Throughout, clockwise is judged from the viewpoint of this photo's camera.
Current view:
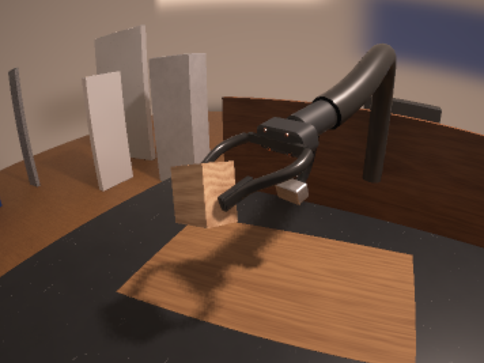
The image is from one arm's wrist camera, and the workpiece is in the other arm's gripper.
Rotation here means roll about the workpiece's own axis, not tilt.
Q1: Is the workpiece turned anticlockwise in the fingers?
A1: yes
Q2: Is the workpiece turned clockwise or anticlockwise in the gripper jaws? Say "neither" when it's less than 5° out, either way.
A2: anticlockwise
